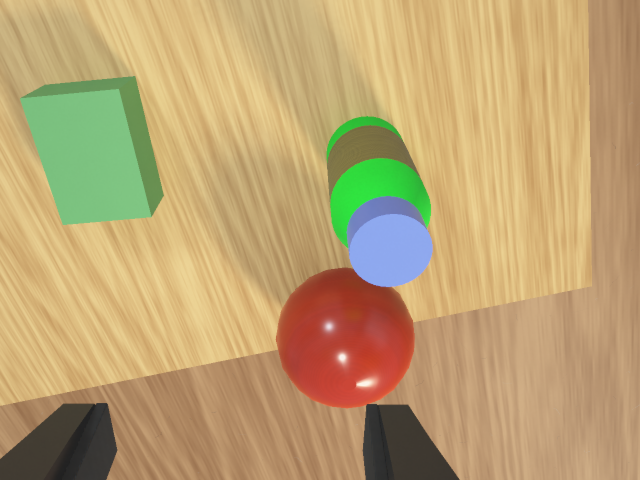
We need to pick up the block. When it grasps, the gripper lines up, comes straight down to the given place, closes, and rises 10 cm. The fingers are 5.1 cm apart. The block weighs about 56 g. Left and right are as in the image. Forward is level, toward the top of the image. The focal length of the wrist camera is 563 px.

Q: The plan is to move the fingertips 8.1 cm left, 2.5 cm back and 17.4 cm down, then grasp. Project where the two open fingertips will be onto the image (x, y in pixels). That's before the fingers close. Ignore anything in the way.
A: (65, 197) and (169, 198)

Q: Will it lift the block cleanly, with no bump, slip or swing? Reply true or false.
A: true
